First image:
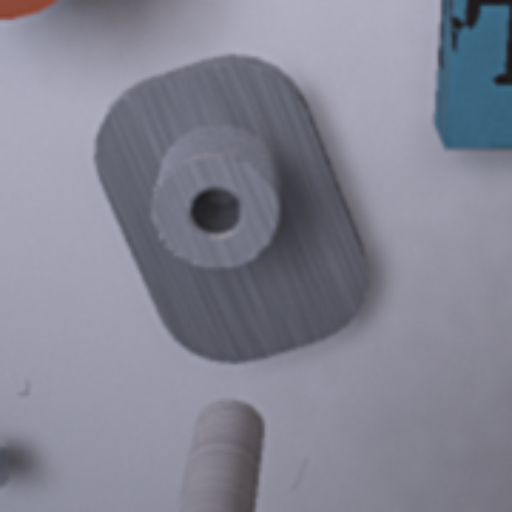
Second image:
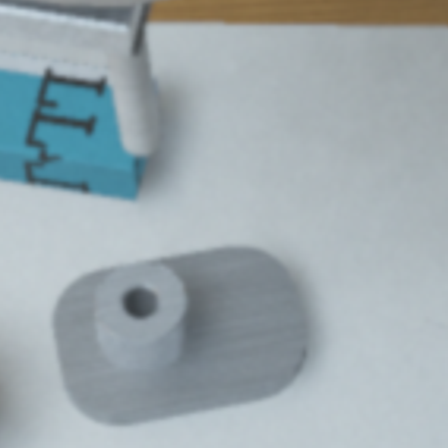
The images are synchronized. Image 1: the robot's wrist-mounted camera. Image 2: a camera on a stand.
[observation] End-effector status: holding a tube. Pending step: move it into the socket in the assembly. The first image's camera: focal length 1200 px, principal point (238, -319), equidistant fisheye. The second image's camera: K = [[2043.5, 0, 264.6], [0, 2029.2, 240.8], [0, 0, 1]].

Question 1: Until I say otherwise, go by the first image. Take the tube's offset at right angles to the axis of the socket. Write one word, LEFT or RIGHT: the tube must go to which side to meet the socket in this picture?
LEFT
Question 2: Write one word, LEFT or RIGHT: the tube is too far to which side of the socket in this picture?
RIGHT
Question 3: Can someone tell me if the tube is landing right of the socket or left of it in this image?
It's landing right of it.
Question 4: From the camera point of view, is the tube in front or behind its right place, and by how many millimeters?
Behind, 1.6 mm
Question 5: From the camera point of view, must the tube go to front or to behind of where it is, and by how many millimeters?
To front, 1.6 mm
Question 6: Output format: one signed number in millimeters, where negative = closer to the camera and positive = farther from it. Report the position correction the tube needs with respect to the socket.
-1.6
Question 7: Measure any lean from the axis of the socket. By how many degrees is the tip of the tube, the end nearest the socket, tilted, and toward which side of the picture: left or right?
3° to the right
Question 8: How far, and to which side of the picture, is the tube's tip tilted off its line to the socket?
3° to the right
